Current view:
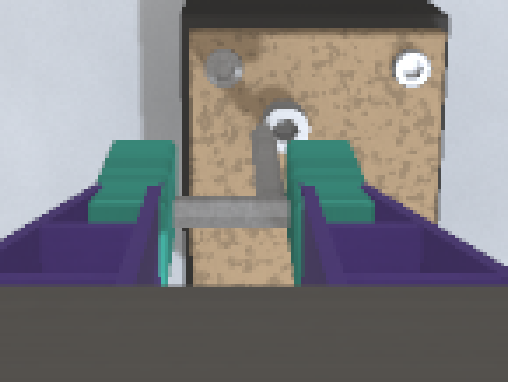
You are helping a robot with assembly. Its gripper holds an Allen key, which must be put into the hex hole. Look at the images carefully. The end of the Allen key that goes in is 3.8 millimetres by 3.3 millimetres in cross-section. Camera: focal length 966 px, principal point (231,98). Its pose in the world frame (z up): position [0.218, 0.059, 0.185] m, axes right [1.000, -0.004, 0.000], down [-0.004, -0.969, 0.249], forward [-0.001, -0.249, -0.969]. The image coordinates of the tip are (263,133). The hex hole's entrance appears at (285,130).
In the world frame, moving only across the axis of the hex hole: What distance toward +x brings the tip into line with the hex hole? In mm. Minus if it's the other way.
3.6

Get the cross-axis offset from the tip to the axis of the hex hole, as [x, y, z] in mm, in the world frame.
[3.6, 0.1, 0.0]

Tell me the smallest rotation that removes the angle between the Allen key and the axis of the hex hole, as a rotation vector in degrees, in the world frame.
[0, 0, 0]

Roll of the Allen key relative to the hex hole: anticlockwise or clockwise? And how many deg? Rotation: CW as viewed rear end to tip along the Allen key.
Can't tell exactly from this view: probably between 8° clockwise and 28° anticlockwise. A closer look or another angle would help.

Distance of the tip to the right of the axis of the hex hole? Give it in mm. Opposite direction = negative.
-3.6

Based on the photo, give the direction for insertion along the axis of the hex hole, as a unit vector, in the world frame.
[0.00, 0.00, -1.00]
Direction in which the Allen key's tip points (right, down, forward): [0.00, -0.25, 0.97]
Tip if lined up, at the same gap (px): (286,133)
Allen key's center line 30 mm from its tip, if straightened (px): (270,201)
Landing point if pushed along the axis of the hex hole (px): (262,131)
